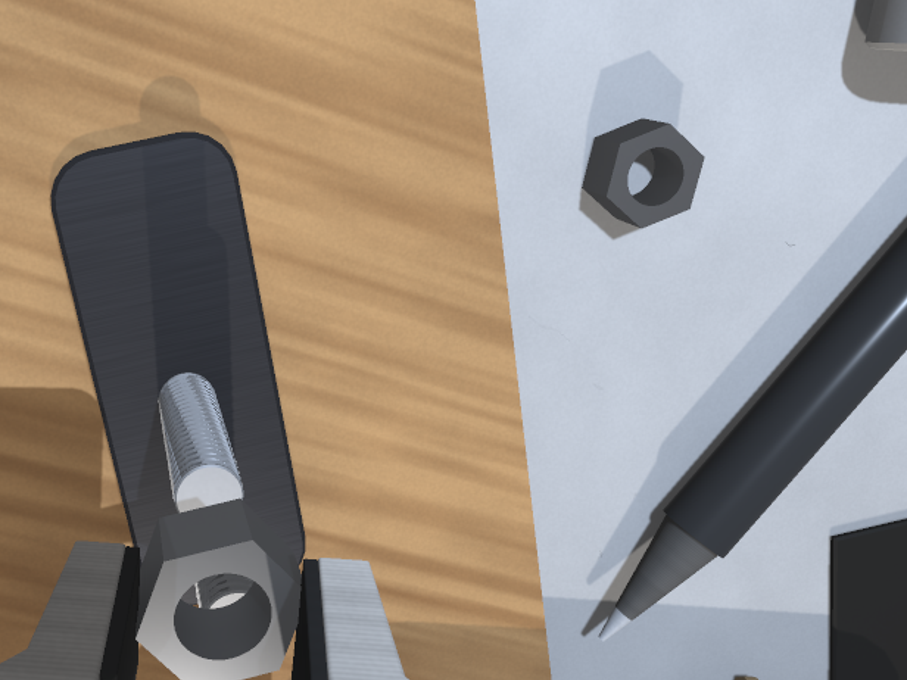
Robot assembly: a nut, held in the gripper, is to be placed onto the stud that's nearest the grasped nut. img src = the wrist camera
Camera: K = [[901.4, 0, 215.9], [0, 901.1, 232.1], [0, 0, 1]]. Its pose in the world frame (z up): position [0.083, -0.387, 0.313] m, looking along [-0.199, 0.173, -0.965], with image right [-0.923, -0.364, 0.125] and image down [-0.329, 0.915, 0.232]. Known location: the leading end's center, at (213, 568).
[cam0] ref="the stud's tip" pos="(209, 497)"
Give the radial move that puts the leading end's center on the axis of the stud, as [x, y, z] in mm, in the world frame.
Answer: [-4.0, 3.1, 0.0]
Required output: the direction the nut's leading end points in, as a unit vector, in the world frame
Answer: [0.00, 0.00, -1.00]
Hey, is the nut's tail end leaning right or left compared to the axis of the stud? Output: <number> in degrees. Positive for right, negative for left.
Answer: 0
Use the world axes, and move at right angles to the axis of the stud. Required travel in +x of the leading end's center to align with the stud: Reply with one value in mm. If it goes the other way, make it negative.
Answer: -4.0
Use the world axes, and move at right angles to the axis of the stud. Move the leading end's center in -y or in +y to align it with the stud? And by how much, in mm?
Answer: +y, 3.1 mm
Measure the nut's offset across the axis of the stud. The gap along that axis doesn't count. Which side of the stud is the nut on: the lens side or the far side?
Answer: the lens side
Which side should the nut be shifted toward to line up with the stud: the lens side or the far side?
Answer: the far side
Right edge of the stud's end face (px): (243, 489)
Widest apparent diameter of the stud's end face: 70 px
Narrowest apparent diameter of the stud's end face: 62 px
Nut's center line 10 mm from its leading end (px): (222, 616)
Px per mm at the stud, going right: 6.1
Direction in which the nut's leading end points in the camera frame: [-0.13, -0.23, 0.96]
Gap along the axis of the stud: 26.2 mm
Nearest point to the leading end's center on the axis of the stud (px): (231, 595)
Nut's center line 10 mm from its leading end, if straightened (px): (222, 616)
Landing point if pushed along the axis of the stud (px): (193, 473)
